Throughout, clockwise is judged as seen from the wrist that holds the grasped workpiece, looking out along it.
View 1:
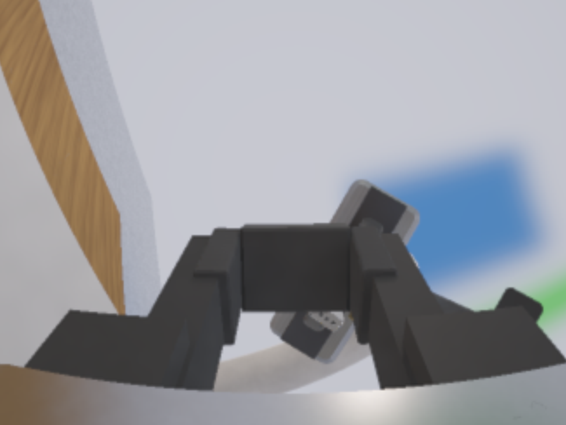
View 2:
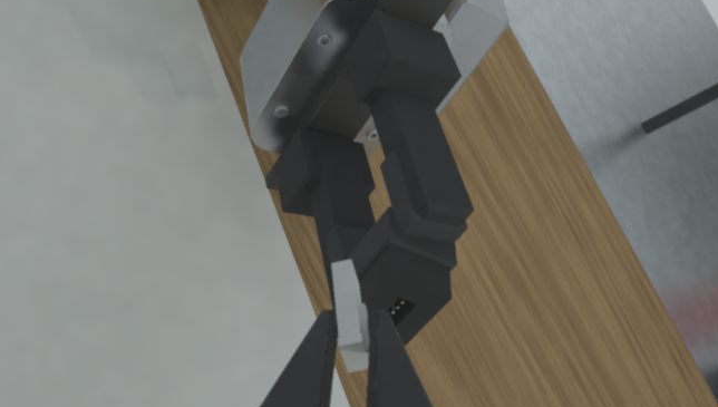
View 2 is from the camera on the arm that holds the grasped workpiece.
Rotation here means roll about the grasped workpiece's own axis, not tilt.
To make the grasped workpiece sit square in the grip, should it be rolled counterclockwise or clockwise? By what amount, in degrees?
clockwise, 7.9 degrees

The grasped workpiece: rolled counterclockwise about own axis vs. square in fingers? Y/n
yes
